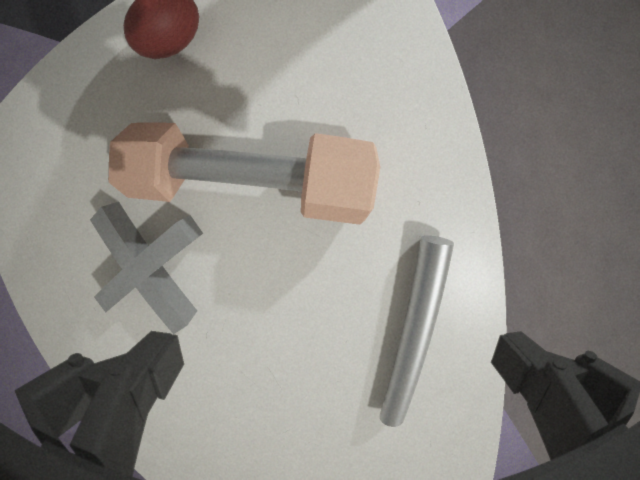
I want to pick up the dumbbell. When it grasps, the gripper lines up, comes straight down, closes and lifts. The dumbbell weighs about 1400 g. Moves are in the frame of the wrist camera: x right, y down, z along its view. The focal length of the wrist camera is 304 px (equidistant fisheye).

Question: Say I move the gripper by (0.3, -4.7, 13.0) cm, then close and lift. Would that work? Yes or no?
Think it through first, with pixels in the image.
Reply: Open fingertips: (263, 221) and (404, 224)
Their height above the table: 3.4 cm
Way in: clear.
The fingers overlap it by 0.6 cm from their tips.
They meet a corner or a slope.
That's too steep for friction to hold.
Answer: No

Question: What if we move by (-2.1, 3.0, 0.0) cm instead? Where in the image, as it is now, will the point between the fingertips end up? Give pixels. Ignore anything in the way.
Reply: (278, 439)

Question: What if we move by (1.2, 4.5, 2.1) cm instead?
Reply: (368, 436)

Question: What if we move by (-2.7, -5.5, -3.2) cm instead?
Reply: (214, 131)

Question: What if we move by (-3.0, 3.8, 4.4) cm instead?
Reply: (271, 397)

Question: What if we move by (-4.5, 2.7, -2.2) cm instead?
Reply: (184, 464)

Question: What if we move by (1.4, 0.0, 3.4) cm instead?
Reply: (372, 326)
